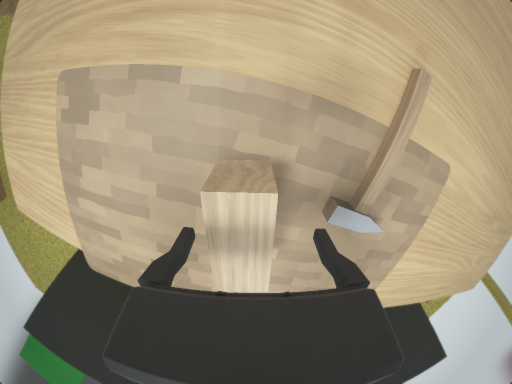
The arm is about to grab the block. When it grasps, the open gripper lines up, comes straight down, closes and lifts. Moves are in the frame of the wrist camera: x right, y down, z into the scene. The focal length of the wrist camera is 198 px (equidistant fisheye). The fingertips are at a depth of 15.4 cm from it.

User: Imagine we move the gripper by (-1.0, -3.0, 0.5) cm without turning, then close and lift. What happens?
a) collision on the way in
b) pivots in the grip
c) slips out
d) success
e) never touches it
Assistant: d

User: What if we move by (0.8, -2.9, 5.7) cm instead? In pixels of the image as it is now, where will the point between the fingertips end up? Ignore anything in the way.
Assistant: (262, 197)

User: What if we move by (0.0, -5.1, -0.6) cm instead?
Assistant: (254, 169)

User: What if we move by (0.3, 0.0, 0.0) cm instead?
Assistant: (258, 235)

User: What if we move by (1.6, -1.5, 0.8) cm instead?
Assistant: (273, 215)

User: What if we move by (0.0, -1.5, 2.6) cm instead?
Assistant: (254, 213)

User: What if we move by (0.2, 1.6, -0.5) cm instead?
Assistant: (257, 256)

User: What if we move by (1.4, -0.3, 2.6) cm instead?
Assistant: (269, 225)

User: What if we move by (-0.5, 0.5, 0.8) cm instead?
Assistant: (248, 238)
